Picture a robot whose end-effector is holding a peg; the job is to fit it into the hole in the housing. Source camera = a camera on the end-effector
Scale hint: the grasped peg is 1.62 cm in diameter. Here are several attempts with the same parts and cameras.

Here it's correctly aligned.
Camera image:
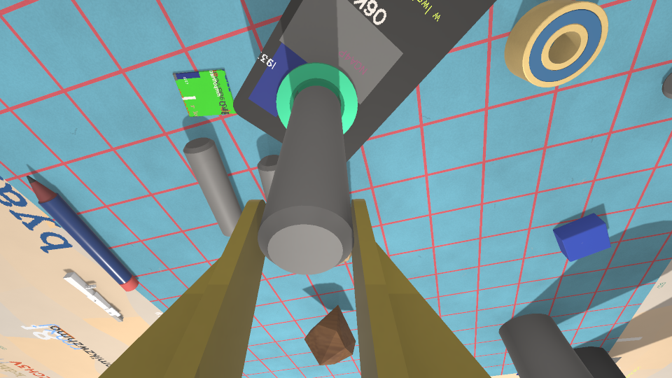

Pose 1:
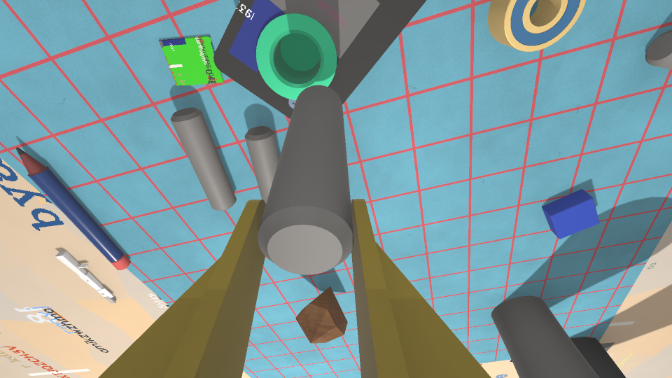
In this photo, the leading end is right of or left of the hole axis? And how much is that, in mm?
10.5 mm right

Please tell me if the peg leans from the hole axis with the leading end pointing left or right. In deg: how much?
0.6 degrees right

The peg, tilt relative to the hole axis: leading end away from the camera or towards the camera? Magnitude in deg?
0.4 degrees towards

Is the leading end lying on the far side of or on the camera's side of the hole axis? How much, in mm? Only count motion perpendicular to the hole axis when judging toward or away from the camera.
10.3 mm to the far side
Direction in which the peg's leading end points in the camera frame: [0.00, -0.60, 0.80]

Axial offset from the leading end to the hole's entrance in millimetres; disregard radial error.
Unclear when looking along the axis: probably 8 to 20 mm. A side view would settle it.

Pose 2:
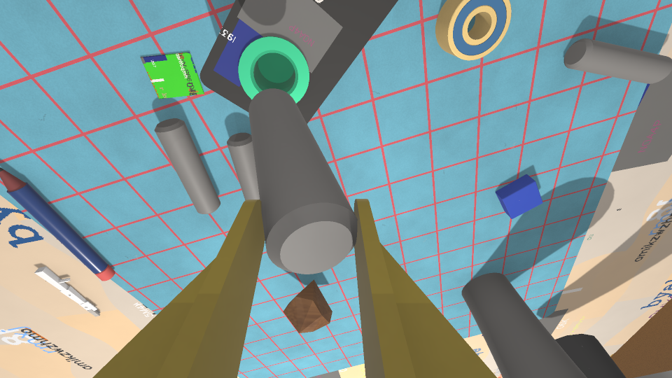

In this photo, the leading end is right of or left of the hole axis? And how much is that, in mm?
1.4 mm right

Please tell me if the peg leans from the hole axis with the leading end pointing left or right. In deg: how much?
8.8 degrees left

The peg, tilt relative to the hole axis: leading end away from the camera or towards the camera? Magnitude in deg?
2.7 degrees away

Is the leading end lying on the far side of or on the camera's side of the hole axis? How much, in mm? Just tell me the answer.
4.3 mm to the far side
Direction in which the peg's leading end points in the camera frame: [-0.28, -0.57, 0.78]

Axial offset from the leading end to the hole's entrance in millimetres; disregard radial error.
Unclear when looking along the axis: probably 22 to 36 mm. A side view would settle it.

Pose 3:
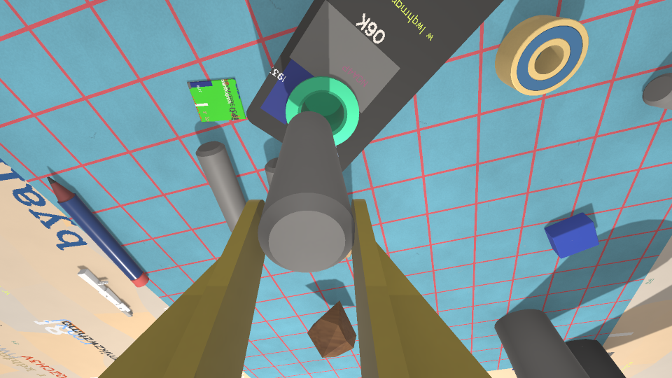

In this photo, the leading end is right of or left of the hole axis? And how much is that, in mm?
4.4 mm left

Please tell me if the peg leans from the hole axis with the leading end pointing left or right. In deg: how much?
2.1 degrees left

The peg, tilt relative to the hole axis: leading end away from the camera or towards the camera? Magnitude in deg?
9.9 degrees away

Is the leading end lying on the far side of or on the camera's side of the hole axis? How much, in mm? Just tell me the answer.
3.1 mm to the far side
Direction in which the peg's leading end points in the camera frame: [-0.07, -0.45, 0.89]
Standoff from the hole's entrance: 10.0 mm
